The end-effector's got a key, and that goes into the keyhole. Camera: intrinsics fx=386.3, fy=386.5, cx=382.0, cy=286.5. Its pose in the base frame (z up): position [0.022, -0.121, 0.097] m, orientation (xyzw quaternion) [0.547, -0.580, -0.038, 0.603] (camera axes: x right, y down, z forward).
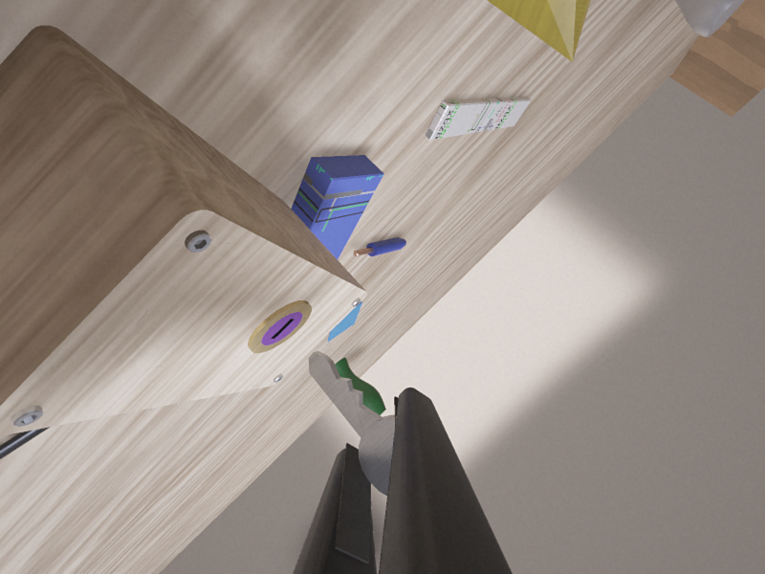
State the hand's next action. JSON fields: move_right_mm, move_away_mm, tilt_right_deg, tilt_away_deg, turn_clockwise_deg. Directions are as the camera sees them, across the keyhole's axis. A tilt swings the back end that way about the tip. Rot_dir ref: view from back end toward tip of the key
{"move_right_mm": -2.2, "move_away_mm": 4.0, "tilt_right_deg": 0, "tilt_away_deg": 0, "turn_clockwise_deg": 16}

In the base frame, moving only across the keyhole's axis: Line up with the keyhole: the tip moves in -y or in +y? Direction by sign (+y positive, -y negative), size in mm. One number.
0.3

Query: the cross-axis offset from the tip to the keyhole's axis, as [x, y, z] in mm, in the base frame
[-4.5, 0.3, 0.0]

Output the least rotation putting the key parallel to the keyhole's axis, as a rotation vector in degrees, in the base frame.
[0, 0, 0]

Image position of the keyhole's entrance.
(282, 328)

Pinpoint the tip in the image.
(313, 354)

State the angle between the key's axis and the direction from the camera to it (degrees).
75

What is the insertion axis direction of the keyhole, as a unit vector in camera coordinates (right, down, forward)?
[-0.66, -0.70, 0.27]

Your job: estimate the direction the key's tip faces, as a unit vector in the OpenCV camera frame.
[-0.66, -0.70, 0.27]

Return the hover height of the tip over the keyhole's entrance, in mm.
13.0

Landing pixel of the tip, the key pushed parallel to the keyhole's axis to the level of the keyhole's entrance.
(285, 320)
